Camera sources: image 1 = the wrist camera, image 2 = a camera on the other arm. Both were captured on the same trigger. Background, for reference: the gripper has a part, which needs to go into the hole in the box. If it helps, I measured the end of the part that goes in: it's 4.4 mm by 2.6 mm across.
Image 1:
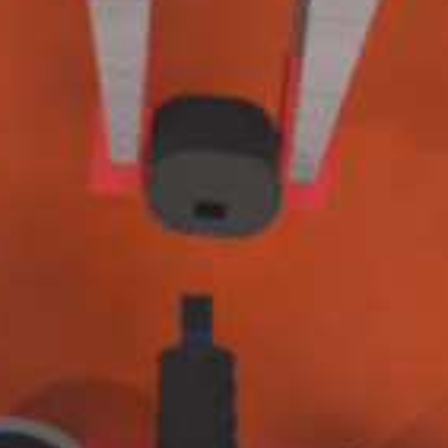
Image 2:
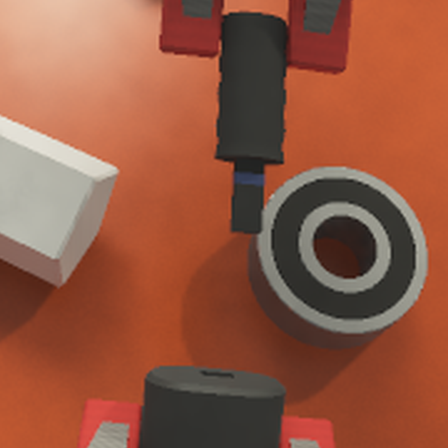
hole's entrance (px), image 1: (210, 210)
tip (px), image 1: (195, 299)
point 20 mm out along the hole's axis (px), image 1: (211, 293)
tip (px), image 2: (245, 232)
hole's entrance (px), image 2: (217, 374)
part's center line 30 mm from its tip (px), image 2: (253, 40)
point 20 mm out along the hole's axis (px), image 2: (229, 242)
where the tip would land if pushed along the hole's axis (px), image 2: (231, 375)
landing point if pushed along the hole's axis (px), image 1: (195, 209)
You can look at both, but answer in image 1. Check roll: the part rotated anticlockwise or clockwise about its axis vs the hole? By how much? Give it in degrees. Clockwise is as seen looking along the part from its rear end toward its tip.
Hard to tell from this view: somewhere between 17 degrees clockwise and 16 degrees anticlockwise. I'd look again from closer, or from another side.
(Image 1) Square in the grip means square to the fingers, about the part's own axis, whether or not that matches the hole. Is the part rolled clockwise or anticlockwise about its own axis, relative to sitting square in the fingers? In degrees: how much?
Unclear from this view: probably between 9 degrees clockwise and 24 degrees anticlockwise. A closer look or another angle would help.
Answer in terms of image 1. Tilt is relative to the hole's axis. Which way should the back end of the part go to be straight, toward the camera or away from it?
Toward the camera, by 7°.
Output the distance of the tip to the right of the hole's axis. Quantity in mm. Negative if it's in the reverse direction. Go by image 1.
-2
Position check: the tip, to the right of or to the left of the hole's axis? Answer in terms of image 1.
left
